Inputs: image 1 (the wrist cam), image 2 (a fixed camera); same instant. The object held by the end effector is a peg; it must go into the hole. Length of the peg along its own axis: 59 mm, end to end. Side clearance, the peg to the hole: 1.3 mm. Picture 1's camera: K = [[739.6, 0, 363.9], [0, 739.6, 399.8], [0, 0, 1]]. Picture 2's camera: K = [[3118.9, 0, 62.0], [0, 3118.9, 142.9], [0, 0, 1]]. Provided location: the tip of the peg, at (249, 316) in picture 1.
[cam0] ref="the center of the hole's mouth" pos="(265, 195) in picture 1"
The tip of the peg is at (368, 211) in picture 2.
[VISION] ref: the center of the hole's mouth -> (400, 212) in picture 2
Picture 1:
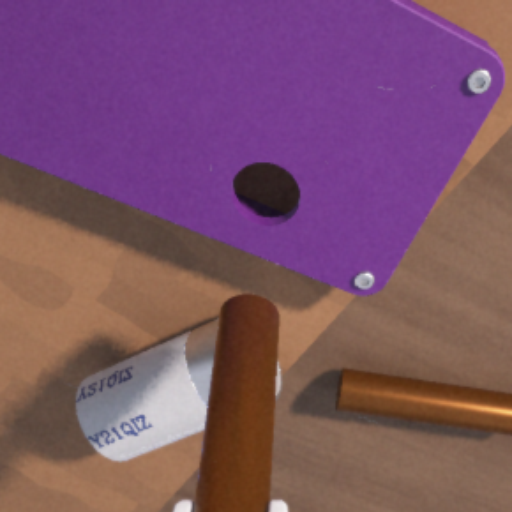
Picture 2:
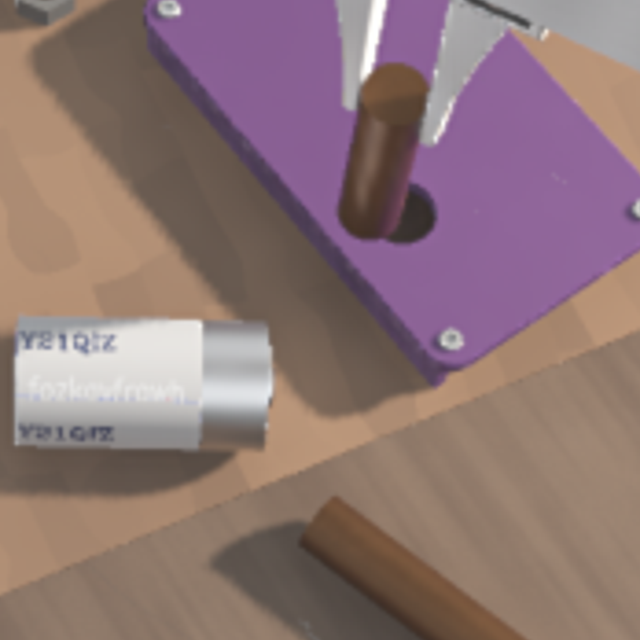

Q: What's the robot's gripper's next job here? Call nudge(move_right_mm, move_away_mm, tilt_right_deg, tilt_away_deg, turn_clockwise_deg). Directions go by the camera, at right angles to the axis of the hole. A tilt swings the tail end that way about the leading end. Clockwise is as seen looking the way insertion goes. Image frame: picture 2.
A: nudge(6.3, 14.2, 0, 7, 0)
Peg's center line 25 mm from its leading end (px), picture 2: (379, 164)
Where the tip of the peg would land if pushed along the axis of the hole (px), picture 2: (357, 265)
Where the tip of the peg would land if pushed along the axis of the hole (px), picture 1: (261, 255)
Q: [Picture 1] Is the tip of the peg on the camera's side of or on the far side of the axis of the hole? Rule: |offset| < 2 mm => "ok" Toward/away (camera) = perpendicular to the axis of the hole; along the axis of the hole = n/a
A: Far side
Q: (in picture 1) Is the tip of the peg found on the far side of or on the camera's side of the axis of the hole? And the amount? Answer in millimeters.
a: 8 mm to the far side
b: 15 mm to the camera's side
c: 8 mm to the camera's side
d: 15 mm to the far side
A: d
